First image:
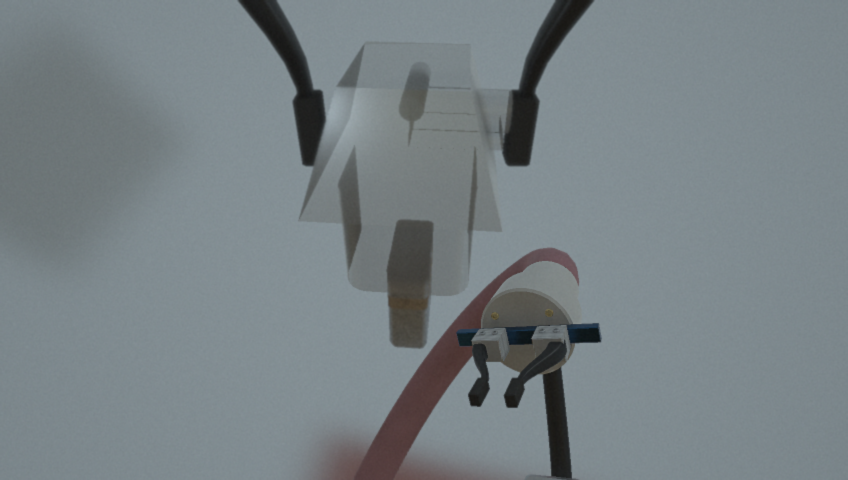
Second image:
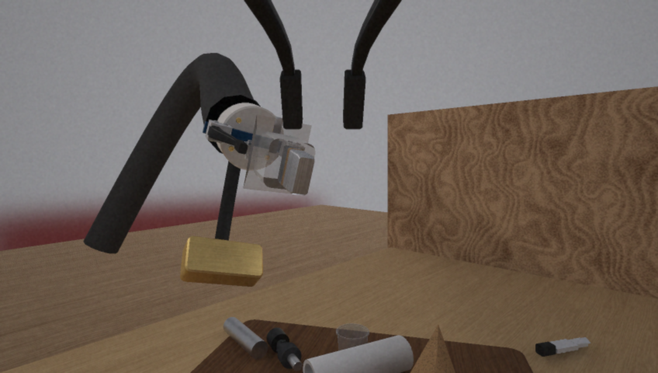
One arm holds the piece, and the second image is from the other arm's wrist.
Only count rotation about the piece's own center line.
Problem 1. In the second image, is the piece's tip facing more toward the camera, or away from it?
toward

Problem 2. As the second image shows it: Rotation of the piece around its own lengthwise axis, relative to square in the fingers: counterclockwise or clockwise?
counterclockwise

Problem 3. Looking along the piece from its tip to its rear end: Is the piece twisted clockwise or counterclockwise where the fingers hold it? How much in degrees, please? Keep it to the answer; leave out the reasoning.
counterclockwise, 4.9°
